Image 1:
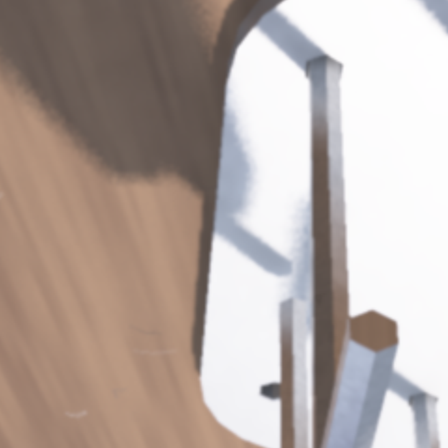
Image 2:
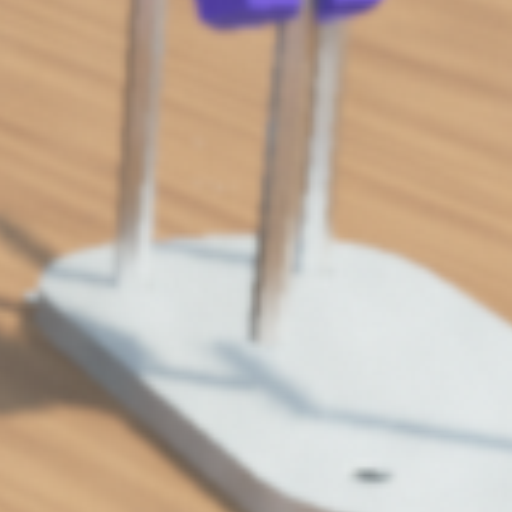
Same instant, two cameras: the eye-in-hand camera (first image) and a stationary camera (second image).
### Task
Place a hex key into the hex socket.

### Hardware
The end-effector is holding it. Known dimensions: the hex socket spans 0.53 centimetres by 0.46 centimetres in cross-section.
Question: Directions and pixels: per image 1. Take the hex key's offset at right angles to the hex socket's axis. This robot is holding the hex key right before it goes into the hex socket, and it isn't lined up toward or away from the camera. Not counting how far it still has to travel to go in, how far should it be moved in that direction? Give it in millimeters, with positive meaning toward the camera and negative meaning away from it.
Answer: -28.6 mm
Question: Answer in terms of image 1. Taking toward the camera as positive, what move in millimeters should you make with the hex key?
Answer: -28.6 mm
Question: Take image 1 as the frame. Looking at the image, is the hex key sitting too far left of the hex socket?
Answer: No
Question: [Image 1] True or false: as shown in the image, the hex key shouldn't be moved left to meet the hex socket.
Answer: False
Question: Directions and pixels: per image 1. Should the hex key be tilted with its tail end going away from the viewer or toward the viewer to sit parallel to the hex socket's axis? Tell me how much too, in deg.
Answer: 0°
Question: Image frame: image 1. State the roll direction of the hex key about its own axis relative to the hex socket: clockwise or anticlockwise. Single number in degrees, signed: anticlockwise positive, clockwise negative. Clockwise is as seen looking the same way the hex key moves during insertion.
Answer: 6
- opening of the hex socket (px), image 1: (273, 391)
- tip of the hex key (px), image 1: (292, 305)
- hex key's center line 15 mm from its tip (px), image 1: (293, 387)
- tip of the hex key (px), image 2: (266, 342)
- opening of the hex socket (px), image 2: (369, 474)
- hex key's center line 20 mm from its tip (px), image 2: (281, 178)
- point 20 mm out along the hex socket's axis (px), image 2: (385, 302)
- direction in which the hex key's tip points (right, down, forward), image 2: [-0.04, 0.93, 0.37]
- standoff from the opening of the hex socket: 5.7 mm
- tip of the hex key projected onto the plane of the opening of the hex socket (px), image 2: (262, 389)
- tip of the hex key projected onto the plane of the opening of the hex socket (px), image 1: (292, 277)
